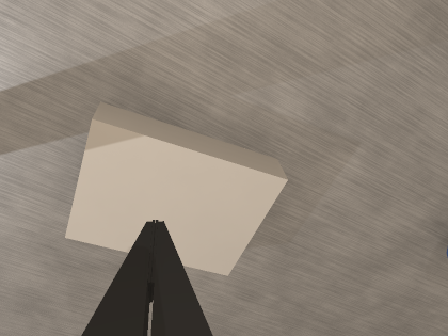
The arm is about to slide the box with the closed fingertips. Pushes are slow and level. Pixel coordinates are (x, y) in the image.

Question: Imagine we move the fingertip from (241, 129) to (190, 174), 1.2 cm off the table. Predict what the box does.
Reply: It slides along with almost no turn.
